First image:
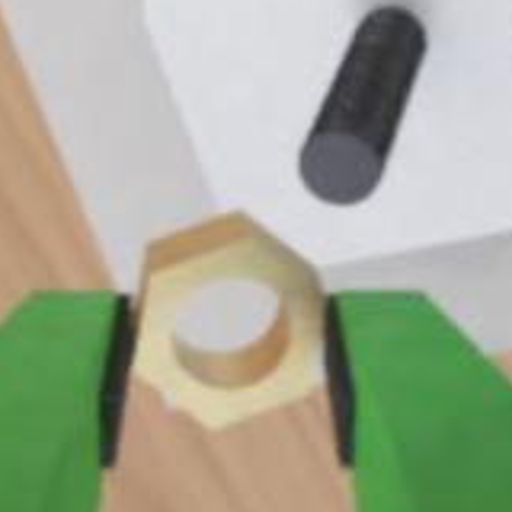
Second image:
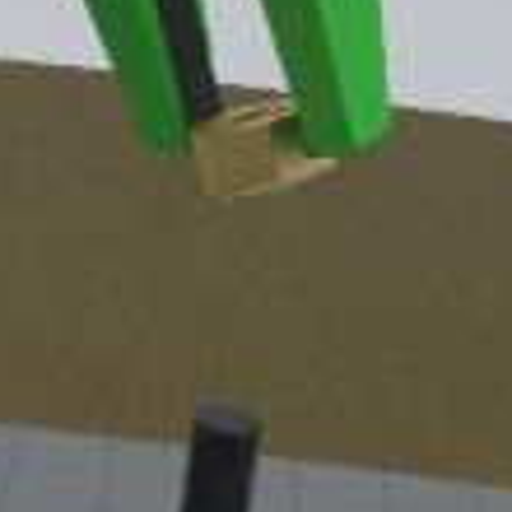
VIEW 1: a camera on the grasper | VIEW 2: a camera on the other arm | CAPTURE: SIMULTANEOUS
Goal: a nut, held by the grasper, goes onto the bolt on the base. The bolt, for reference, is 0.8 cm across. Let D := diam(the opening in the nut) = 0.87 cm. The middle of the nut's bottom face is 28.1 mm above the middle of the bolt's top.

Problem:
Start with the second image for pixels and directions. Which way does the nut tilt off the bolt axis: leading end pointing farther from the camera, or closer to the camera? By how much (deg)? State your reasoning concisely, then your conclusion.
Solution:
If it were straight, the nut would be seen about 76° from end-on
It's seen about 81° from end-on
Its tail end leans 81 - 76 = 5° farther from the camera, so its leading end points closer to the camera
=> 5 degrees closer
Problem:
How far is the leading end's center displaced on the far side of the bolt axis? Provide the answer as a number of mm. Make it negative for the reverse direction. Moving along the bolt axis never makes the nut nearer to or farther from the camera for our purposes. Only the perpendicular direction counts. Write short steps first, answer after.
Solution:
The second image: leading end at (270, 179), bolt at (227, 416)
The first image: leading end at (221, 298), bolt at (338, 170)
Let g be the gap along the axis, d the offset away from the second image's camera, and s the offset to the right in the second image
s ≈ 1.2 mm
In the second image it looks 24.8 mm out along the axis: 0.94 g + 0.34 d = 24.8
In the first image it looks -4.5 mm across the axis (right is positive): 0.82 d - 0.57 s = -4.5
Solving: g = 28.1 mm, d = -4.7 mm
=> -4.7
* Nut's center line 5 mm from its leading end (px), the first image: (228, 324)
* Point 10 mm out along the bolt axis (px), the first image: (316, 223)
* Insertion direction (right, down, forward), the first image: [0.24, -0.40, 0.88]
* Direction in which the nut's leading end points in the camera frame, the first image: [-0.10, -0.26, 0.96]
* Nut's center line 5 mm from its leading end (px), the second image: (257, 132)
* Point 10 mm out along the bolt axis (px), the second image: (239, 329)
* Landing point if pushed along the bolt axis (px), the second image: (236, 433)
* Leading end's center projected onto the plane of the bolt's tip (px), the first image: (297, 135)
